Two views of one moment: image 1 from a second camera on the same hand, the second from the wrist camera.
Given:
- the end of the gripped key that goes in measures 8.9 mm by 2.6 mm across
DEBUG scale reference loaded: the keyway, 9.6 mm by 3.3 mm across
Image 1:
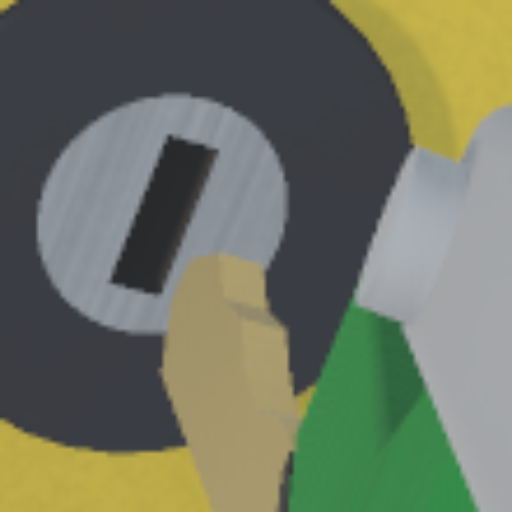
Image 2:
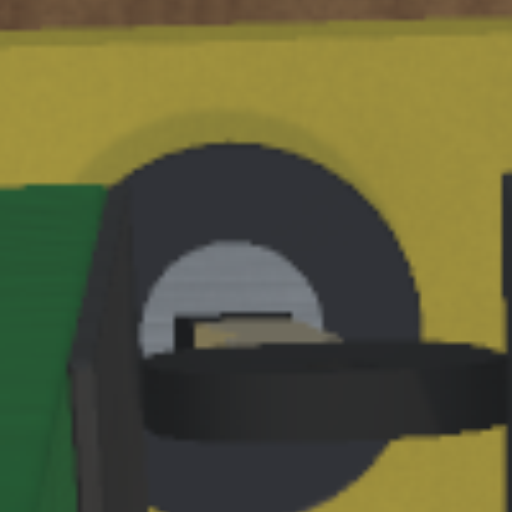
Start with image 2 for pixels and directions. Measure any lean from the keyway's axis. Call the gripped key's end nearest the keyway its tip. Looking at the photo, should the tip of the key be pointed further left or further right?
It should be pointed further right.
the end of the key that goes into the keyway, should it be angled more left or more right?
right
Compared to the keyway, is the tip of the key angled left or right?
Left.
